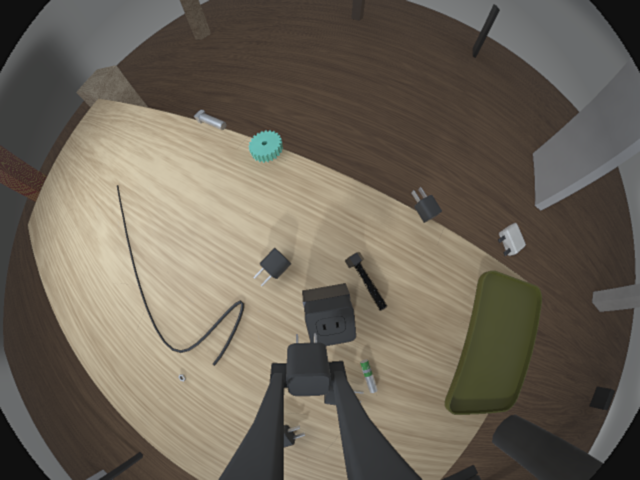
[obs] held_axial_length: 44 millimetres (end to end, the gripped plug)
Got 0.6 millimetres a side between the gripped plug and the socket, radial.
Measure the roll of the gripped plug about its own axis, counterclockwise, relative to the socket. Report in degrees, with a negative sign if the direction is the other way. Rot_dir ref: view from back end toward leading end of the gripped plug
-10

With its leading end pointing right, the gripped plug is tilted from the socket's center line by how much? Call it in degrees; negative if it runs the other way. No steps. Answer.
0

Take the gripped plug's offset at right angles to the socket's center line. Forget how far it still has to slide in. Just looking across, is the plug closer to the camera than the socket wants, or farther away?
closer

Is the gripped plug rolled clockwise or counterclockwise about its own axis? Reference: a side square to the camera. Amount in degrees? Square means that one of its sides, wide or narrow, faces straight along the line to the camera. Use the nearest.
1° clockwise

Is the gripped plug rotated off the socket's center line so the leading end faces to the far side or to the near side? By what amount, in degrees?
2° to the near side

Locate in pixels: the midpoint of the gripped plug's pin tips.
(306, 336)

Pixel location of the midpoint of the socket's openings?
(331, 326)

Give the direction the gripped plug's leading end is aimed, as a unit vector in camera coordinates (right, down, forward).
[-0.08, -0.35, 0.93]

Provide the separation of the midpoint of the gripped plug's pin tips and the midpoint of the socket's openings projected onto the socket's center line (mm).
44.4

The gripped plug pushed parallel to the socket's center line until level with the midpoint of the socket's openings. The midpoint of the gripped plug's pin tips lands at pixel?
(304, 302)

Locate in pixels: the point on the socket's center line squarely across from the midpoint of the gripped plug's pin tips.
(337, 360)
